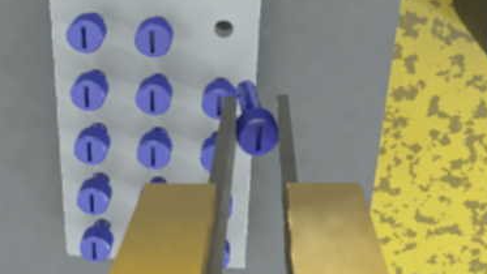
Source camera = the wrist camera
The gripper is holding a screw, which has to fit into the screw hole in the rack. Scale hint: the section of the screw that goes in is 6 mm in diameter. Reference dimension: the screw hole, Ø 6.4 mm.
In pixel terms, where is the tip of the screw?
(245, 88)
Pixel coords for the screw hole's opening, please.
(223, 28)
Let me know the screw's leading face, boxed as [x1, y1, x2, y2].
[236, 80, 254, 96]
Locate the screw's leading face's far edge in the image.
(244, 96)
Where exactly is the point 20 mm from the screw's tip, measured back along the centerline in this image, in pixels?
(256, 130)
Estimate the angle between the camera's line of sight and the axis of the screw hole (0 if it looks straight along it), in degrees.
28°
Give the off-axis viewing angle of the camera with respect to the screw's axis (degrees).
34°
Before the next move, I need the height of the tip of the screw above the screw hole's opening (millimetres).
14 mm
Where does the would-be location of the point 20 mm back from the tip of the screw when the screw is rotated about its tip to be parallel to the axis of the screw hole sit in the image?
(243, 131)
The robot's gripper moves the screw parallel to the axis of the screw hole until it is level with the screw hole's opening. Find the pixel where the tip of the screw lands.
(246, 63)
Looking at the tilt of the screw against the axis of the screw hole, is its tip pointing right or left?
Left
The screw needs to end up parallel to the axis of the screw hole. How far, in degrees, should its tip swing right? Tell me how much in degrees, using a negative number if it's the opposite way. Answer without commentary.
10
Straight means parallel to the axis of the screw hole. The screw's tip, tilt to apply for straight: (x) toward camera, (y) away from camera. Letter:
x
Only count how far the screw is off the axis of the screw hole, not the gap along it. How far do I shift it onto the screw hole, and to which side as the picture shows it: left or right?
8 mm to the left
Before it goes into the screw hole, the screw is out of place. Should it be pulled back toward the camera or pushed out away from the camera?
Pulled back
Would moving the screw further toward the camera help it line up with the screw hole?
Yes
